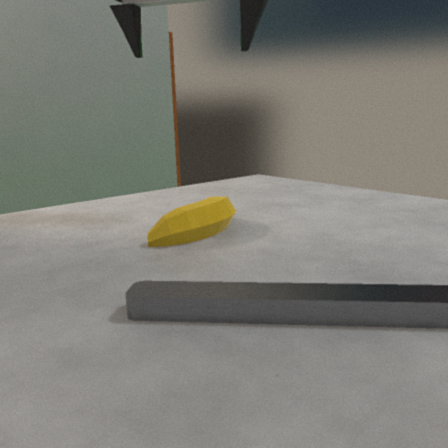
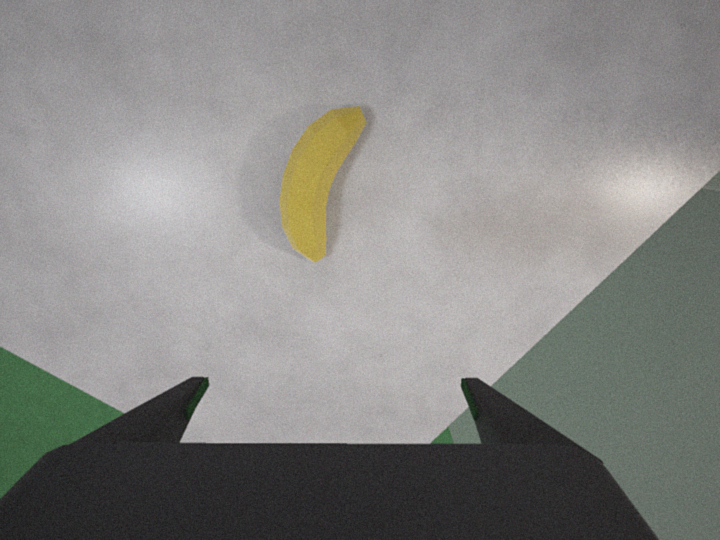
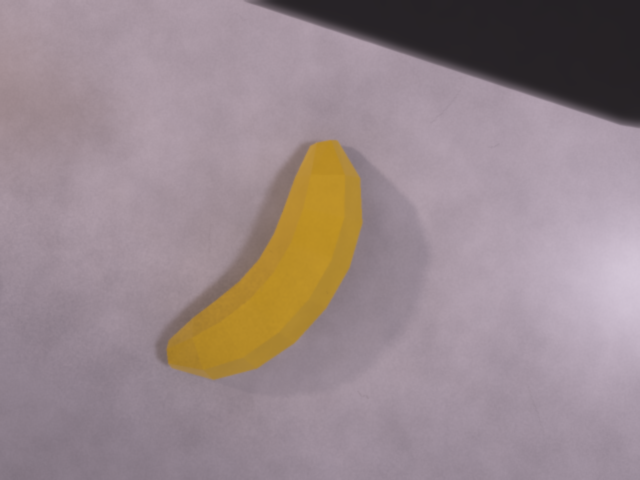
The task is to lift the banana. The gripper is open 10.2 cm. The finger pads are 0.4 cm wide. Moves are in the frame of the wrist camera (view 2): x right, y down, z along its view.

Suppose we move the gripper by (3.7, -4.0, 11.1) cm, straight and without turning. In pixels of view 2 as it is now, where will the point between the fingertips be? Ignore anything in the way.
(398, 277)

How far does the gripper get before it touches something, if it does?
All the way

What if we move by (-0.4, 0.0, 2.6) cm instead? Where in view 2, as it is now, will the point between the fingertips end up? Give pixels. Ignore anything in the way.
(329, 365)

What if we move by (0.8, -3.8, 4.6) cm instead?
(356, 284)
